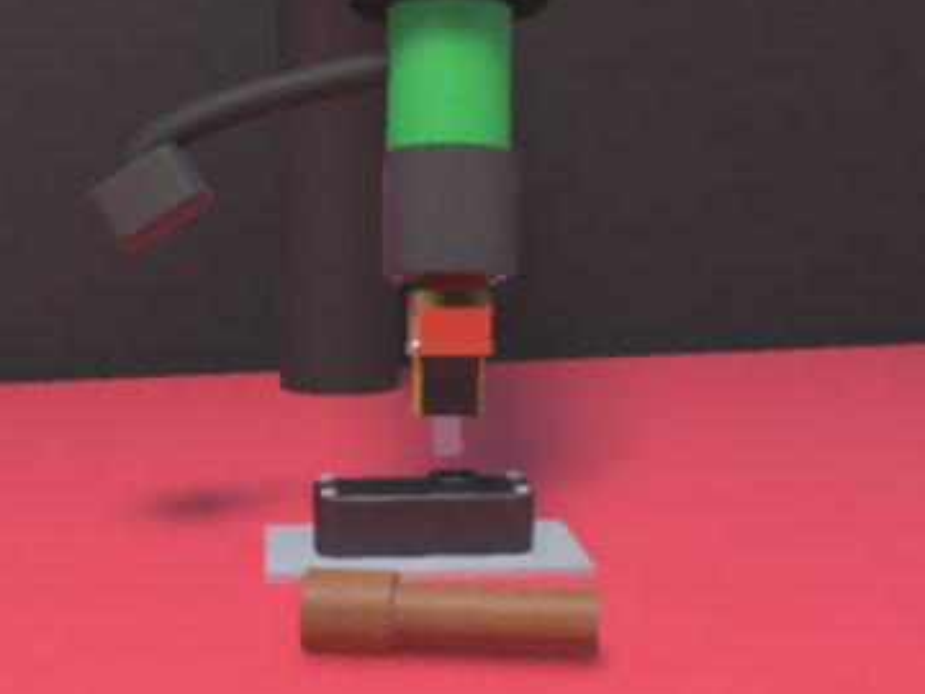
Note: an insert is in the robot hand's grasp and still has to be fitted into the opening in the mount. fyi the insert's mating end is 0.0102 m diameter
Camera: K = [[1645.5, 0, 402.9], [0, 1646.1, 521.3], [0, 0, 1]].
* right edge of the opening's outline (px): [468, 473]
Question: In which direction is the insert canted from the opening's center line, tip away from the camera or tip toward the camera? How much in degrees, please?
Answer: away, 0.1°
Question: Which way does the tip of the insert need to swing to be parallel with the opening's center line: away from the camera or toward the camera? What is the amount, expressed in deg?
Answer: toward, 0.1°
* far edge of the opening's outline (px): [453, 470]
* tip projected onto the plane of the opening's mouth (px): [447, 473]
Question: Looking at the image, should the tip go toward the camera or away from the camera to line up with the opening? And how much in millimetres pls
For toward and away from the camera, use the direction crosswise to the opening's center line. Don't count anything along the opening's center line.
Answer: Hard to tell from this view: somewhere between 9.0 mm toward and 11.0 mm away. I'd look again from closer, or from another side.
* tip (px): [447, 452]
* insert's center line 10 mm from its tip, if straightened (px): [448, 427]
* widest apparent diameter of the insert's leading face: 26 px
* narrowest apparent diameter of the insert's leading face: 5 px
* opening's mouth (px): [453, 473]
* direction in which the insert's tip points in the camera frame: [0.04, 0.97, 0.24]
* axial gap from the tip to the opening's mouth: 8.4 mm
